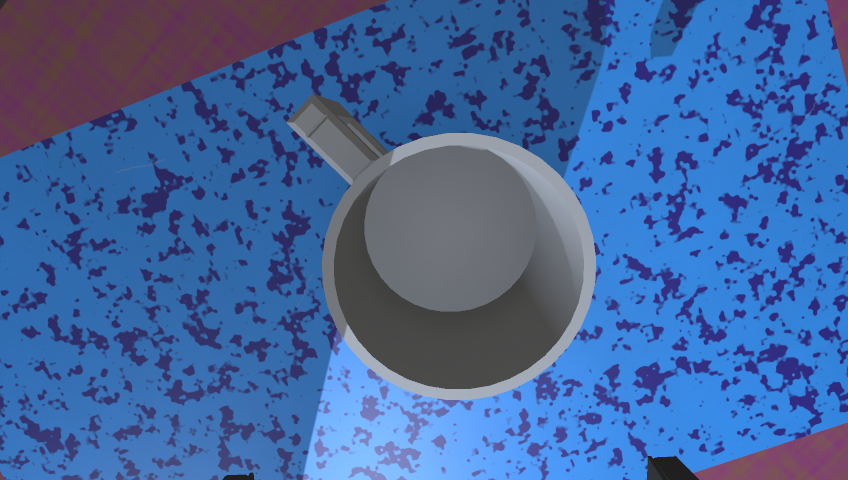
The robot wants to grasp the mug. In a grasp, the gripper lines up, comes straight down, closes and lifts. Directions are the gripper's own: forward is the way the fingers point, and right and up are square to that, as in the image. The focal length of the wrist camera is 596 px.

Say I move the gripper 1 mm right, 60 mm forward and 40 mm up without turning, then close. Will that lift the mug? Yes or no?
Yes

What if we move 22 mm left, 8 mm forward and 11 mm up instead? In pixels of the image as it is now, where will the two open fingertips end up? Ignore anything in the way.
(172, 435) and (546, 419)

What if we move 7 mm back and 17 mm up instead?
(238, 439) and (659, 421)

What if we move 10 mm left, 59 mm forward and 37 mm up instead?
(266, 283) and (554, 269)
